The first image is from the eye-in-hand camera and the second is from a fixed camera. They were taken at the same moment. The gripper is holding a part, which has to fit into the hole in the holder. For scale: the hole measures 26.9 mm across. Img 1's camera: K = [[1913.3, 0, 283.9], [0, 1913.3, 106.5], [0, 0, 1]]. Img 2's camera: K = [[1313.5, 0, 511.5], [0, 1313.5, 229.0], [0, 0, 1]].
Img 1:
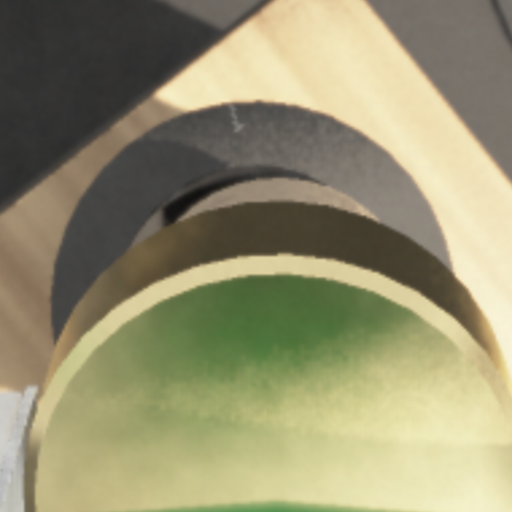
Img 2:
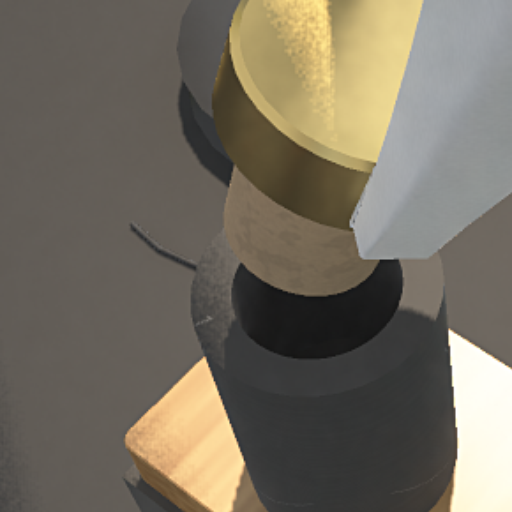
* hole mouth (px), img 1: (255, 303)
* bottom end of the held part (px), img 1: (278, 305)
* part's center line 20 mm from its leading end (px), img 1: (278, 397)
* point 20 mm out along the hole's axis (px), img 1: (271, 306)
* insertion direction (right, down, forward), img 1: [-0.09, 0.09, 0.99]
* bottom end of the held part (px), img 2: (304, 227)
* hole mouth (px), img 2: (317, 285)
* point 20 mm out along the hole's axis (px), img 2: (300, 207)
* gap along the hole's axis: 14 mm
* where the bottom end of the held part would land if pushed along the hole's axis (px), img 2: (316, 280)
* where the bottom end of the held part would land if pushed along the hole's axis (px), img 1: (266, 303)

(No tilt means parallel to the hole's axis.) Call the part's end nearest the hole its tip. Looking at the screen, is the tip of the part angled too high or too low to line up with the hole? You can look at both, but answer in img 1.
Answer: Too high

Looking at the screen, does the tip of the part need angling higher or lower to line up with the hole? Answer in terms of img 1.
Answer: Lower

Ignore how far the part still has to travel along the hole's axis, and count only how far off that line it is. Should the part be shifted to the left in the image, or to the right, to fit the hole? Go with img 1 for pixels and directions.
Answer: It should be shifted to the left.

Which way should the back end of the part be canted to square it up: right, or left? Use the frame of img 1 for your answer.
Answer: It should be canted right.

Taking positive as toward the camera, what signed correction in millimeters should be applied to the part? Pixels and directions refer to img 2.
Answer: +1 mm
